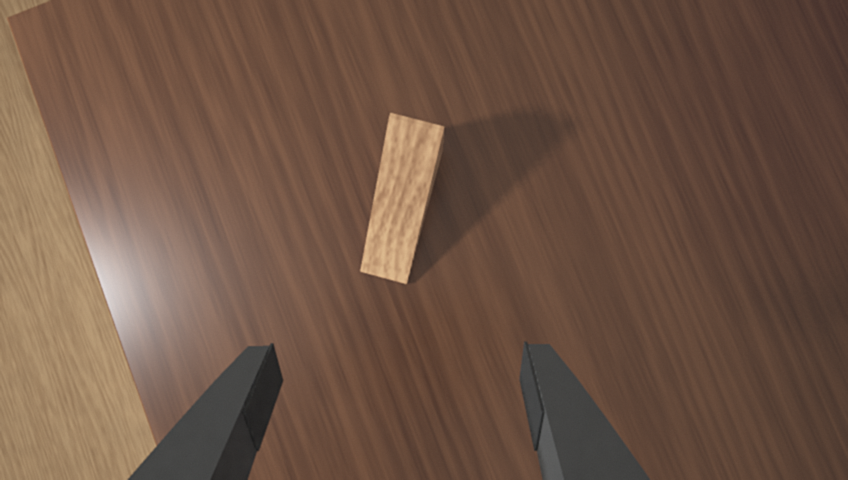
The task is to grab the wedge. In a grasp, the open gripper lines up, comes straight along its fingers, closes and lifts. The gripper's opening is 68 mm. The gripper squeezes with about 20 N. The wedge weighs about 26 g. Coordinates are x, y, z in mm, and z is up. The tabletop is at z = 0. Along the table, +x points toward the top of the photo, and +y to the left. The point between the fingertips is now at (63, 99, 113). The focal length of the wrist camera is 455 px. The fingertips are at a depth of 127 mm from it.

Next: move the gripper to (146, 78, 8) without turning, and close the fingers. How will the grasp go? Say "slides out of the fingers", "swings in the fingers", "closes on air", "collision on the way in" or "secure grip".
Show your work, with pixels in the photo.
Open fingertips: (389, 158) and (520, 156)
Their height above the table: 8 mm
Way in: a finger hits the wedge at (386, 192).
Answer: collision on the way in
